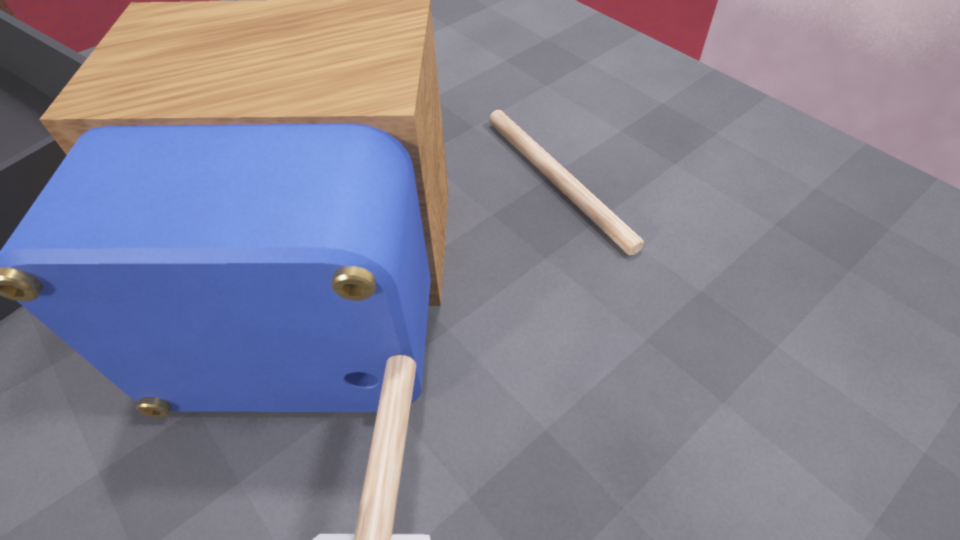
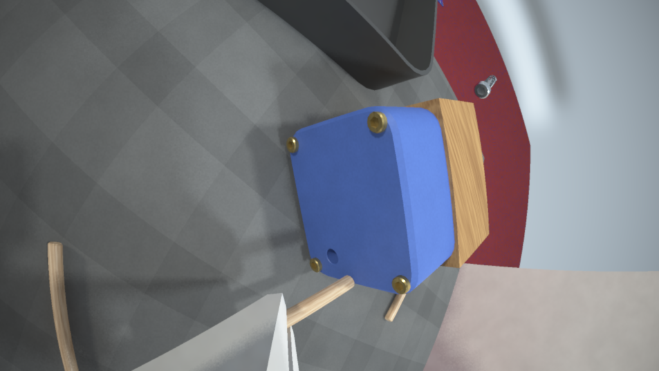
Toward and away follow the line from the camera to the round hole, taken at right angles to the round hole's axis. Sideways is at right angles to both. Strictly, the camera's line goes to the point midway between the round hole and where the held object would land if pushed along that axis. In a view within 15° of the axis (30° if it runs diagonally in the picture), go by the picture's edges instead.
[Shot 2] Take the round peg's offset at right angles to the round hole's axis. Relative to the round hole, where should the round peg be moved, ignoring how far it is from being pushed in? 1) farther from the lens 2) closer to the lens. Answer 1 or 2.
1
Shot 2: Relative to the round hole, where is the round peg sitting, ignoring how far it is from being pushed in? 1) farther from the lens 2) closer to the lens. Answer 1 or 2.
2
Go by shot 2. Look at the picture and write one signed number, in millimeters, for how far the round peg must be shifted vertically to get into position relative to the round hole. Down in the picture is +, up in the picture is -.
-11.6 mm
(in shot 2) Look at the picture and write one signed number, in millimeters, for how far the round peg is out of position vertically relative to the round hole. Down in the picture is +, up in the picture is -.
+11.6 mm
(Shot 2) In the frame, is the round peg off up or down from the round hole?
down
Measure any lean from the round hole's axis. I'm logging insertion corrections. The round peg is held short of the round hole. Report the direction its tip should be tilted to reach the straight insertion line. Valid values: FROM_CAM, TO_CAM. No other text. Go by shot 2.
TO_CAM
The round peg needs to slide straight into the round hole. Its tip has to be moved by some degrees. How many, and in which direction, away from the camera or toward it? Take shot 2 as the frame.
5 degrees, toward the camera.
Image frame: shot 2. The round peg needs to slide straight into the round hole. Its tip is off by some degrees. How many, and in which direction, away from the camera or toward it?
5 degrees, away from the camera.
